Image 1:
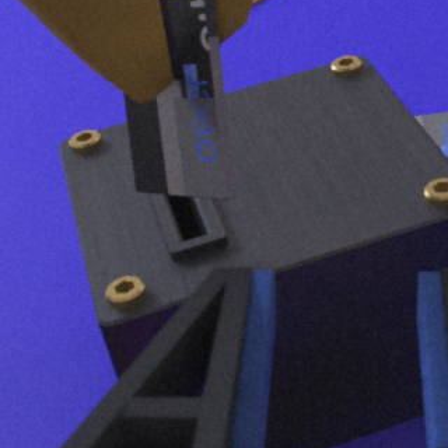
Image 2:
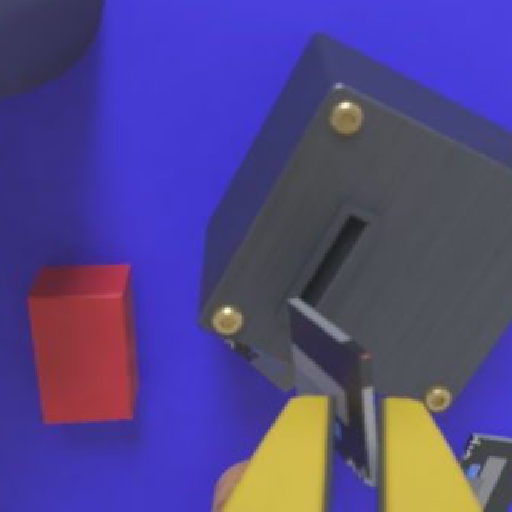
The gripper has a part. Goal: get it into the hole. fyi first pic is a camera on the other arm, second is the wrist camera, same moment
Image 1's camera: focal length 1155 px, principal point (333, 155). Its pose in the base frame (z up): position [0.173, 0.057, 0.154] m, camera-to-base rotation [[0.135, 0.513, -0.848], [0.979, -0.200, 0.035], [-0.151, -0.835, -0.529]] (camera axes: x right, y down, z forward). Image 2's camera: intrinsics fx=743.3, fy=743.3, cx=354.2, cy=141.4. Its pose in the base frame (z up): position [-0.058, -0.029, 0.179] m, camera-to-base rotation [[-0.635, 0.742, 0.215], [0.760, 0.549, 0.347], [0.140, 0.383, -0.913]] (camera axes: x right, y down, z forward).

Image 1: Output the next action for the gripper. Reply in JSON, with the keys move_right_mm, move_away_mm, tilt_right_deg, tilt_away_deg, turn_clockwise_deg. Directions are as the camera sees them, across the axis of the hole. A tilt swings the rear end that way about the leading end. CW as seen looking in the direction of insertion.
{"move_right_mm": -0.7, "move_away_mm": 15.4, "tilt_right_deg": -8, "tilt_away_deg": -23, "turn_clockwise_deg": 30}
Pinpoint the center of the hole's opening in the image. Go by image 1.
(180, 196)
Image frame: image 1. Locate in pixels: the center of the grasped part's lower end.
(184, 194)
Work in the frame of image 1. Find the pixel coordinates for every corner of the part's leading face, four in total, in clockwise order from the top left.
(136, 192), (146, 189), (237, 197), (226, 200)
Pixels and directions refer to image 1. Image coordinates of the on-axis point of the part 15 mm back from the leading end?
(173, 102)
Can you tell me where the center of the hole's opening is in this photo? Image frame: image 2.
(329, 270)
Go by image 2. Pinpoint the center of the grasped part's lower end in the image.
(297, 354)
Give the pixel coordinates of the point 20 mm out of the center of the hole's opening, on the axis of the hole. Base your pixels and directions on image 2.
(340, 327)
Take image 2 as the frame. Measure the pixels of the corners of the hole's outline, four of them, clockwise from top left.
(350, 216), (368, 224), (308, 320), (291, 313)
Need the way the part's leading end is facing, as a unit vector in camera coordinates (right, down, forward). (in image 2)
[-0.45, -0.10, 0.89]
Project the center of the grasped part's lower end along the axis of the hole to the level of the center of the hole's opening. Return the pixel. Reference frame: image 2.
(294, 324)
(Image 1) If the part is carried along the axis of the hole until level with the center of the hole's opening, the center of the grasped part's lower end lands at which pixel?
(197, 243)
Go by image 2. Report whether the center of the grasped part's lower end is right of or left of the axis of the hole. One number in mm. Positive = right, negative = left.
-9.1
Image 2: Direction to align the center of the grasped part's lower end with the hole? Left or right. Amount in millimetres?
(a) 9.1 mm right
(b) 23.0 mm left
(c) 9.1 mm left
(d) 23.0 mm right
a
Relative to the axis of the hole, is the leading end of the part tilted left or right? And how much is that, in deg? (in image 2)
Left, 20 degrees
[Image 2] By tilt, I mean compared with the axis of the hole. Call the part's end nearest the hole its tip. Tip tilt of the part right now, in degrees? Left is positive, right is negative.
+20°
